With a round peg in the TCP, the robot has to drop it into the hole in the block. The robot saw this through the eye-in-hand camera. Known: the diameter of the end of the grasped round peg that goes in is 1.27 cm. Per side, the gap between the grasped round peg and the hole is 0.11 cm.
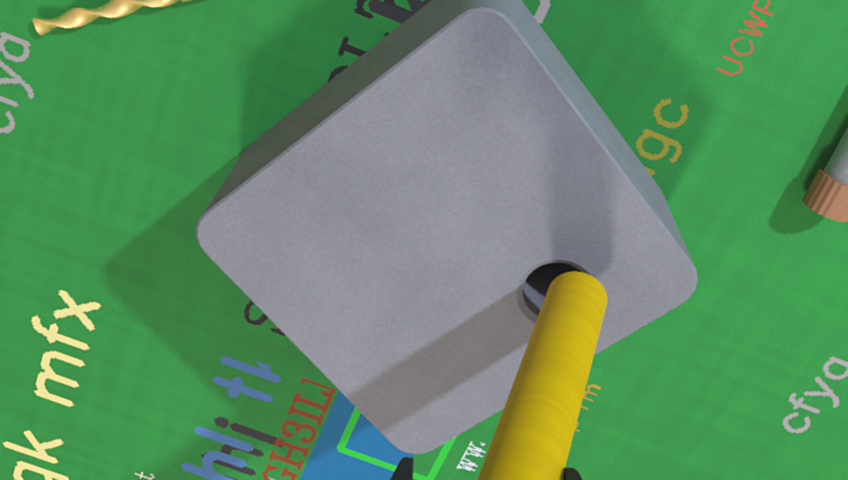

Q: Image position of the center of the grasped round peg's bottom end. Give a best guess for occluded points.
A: [578, 294]

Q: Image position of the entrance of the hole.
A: [556, 294]

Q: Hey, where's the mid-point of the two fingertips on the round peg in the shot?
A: [487, 470]

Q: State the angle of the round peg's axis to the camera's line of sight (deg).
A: 32°

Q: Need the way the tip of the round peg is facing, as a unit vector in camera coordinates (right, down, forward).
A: [0.31, -0.45, 0.84]

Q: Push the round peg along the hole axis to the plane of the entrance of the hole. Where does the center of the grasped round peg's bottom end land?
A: [575, 278]

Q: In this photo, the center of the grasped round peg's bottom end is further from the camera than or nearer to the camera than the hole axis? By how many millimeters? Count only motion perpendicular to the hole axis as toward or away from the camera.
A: nearer, 3.4 mm

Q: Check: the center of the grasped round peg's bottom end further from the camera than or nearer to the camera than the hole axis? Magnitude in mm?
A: nearer, 3.4 mm

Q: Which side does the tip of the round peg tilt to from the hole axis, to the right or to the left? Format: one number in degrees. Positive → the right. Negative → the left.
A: +14

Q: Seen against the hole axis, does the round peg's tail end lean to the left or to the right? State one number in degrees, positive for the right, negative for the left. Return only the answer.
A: -14
